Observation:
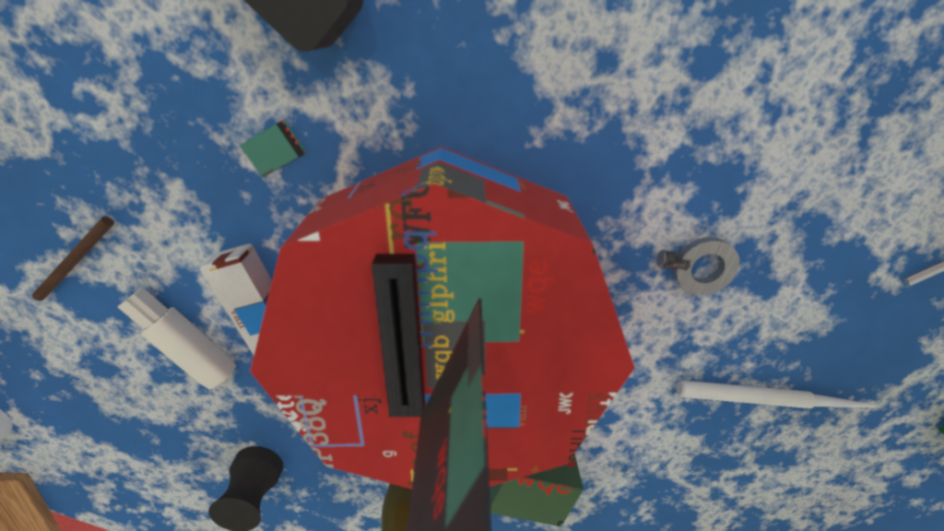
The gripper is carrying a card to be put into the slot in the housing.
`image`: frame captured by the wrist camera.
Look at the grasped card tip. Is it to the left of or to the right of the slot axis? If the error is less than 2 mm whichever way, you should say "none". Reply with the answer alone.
right
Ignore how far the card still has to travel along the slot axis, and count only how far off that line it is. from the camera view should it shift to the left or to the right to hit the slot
to the left
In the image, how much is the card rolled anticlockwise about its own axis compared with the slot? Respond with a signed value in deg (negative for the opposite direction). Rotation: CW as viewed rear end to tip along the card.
-23.2
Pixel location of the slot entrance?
(399, 348)
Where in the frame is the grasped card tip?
(449, 360)
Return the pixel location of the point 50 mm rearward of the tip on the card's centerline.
(441, 486)
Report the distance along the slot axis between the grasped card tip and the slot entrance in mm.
7 mm
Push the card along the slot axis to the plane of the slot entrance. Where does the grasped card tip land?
(449, 348)
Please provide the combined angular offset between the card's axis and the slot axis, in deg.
0.0 degrees
